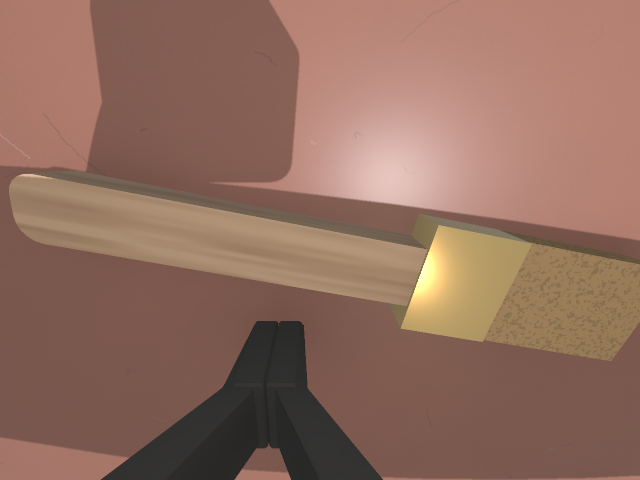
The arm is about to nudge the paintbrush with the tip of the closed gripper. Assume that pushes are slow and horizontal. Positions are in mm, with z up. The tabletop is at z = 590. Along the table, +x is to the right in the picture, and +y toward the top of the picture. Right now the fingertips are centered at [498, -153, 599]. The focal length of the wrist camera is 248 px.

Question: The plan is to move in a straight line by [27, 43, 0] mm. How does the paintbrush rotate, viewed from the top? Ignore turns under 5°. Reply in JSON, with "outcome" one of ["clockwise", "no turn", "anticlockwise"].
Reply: {"outcome": "clockwise"}

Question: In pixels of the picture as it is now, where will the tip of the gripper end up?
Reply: [373, 220]

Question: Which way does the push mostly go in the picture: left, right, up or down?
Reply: up

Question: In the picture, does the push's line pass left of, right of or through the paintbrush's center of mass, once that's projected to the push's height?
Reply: Left of it
